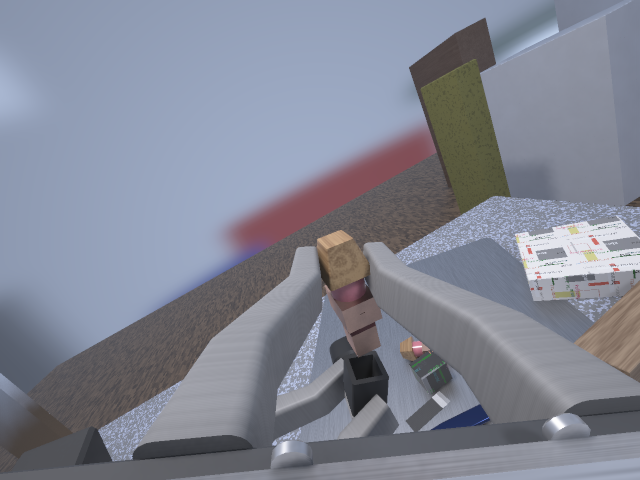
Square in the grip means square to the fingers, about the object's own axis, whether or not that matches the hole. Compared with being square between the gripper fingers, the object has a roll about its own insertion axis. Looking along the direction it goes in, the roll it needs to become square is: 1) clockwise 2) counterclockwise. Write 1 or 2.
1

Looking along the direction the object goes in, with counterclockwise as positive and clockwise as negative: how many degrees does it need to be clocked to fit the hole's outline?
-8°

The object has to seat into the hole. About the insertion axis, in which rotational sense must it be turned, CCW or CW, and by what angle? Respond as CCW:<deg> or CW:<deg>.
CW:8

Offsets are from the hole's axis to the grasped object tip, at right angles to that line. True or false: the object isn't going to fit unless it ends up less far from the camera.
True

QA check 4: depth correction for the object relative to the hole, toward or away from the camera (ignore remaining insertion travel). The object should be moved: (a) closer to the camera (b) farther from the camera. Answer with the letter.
a

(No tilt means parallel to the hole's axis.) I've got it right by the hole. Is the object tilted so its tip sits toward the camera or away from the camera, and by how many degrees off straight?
Tip away from the camera, 5°

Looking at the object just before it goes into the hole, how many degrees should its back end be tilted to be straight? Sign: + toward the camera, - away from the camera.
-5°

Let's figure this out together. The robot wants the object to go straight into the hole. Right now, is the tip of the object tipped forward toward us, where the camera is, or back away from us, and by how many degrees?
Back away from us, 5 degrees.

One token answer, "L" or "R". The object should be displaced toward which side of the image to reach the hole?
R

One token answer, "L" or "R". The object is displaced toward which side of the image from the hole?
L

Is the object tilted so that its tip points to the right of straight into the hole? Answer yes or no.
yes
